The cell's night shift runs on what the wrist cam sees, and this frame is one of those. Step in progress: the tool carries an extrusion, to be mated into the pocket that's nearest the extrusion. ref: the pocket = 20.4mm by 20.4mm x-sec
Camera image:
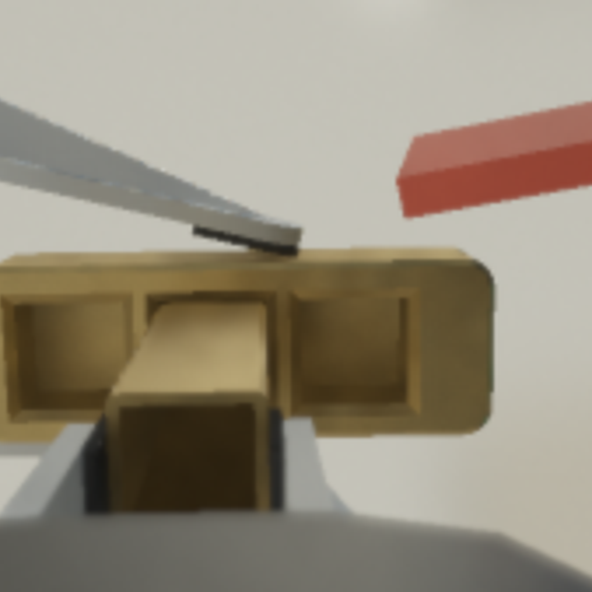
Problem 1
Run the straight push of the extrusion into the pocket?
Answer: Yes. It's lined up and straight, so slide it straight in.
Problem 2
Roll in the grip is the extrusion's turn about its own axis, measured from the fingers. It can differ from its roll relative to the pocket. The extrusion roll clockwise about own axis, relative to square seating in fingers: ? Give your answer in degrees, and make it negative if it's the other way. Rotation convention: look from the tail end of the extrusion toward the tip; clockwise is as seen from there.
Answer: 0
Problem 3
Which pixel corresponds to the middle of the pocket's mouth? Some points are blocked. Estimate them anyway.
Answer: [212, 356]
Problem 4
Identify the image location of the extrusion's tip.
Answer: [213, 356]
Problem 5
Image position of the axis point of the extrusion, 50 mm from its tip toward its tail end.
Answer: [200, 417]
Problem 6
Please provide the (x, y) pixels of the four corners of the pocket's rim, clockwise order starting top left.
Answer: [156, 302], [266, 301], [268, 408], [160, 410]
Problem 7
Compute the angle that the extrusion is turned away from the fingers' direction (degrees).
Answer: 0°
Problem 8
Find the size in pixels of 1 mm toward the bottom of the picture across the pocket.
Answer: 5.3
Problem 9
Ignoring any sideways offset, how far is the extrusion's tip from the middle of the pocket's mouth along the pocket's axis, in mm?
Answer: Unclear when looking along the axis: about 0 to 19 mm. A look from the side would help.
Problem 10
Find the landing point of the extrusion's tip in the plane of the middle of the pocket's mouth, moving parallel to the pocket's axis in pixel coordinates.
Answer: [213, 356]
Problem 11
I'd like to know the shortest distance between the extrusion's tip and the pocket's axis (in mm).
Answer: 0.1 mm
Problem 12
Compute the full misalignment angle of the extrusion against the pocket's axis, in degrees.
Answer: 0°
